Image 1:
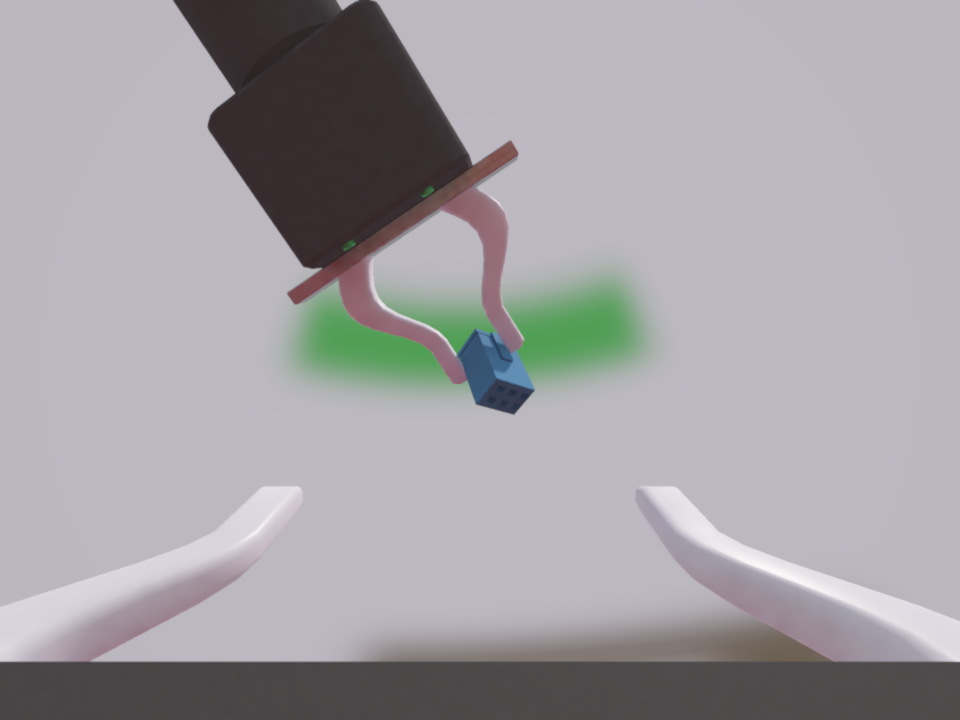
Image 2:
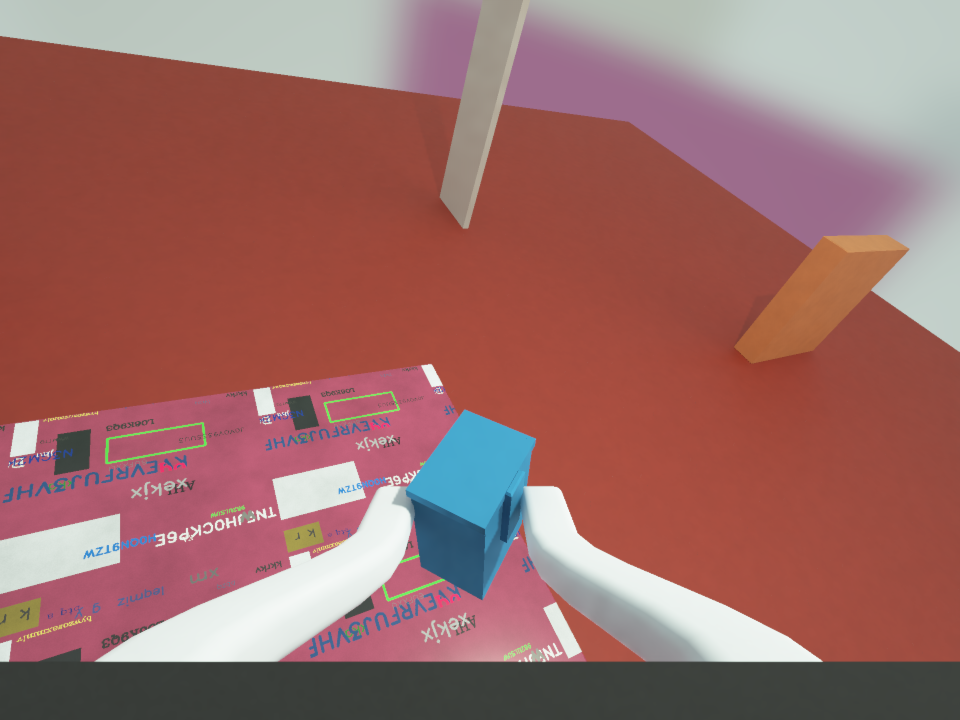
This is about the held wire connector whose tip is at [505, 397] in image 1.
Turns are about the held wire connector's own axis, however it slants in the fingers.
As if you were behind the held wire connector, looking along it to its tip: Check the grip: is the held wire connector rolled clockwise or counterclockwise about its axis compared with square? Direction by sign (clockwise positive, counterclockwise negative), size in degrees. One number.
28
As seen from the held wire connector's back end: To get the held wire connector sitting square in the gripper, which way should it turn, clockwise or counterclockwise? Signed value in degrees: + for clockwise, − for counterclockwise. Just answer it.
-28
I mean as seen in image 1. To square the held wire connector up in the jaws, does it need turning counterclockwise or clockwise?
clockwise
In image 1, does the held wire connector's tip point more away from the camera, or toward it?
toward
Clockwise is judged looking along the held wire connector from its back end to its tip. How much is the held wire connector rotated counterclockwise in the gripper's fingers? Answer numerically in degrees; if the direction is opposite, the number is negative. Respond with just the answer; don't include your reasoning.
-28
